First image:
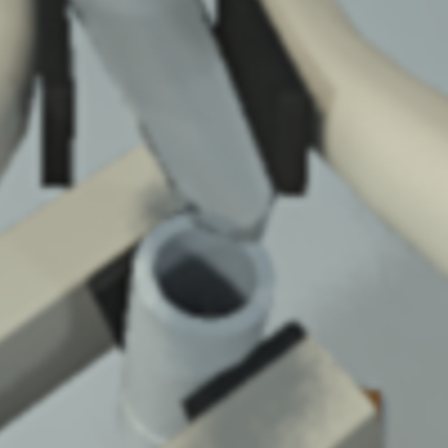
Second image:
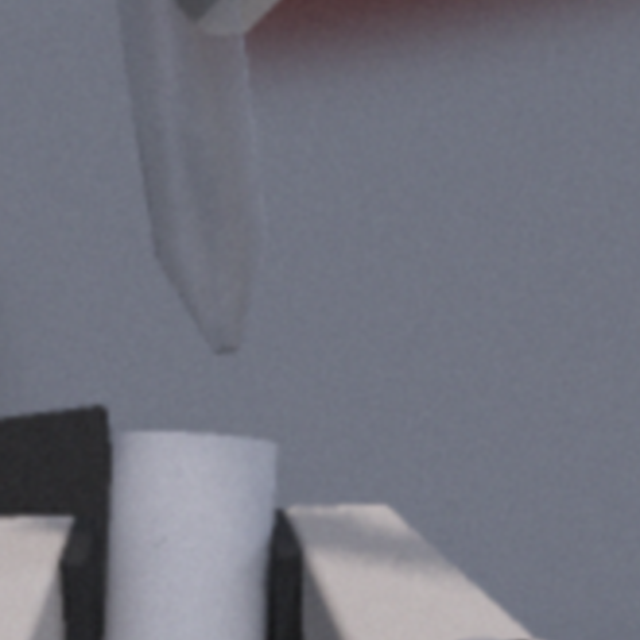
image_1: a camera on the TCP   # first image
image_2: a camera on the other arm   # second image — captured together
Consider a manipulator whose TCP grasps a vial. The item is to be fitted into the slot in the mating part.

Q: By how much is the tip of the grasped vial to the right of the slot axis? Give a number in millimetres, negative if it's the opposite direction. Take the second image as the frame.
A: 2.1

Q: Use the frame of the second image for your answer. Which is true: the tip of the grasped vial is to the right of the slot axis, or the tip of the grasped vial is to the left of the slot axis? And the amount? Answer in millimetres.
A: 2.1 mm right

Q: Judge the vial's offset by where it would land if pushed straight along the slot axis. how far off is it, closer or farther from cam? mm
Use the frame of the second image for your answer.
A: farther, 2.8 mm

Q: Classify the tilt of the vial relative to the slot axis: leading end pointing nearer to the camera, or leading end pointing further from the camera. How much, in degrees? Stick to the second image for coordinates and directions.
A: 17° further

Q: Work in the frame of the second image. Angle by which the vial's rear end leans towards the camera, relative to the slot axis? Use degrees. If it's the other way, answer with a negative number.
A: 17
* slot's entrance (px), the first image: [204, 272]
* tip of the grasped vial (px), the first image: [251, 234]
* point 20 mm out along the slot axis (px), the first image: [226, 158]
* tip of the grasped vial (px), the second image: [226, 351]
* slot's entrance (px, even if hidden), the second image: [196, 440]
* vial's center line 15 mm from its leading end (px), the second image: [200, 166]
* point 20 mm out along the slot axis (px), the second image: [209, 198]
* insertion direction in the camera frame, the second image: [-0.06, 1.00, 0.04]
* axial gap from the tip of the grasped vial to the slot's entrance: 8.0 mm
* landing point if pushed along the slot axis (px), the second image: [221, 444]
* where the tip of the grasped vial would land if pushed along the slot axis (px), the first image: [241, 277]
